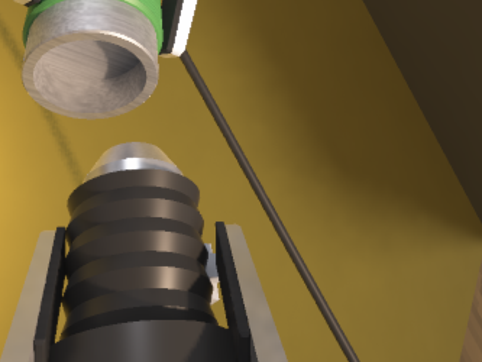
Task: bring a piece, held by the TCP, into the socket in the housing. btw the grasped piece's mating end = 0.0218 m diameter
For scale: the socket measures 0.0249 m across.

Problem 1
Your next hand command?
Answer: Tilt the piece's tail end 2.5° to the left and 3.1° nearer to the camera, pivoting on its tip. Move the piece 9.9 mm to the left and 16.2 mm nearer to the camera. Then slide it straight in.
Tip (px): [132, 159]
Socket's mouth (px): [90, 78]
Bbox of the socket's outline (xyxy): [33, 40, 146, 113]
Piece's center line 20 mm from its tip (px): [137, 271]
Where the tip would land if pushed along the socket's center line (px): [132, 123]
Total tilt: 4.0°
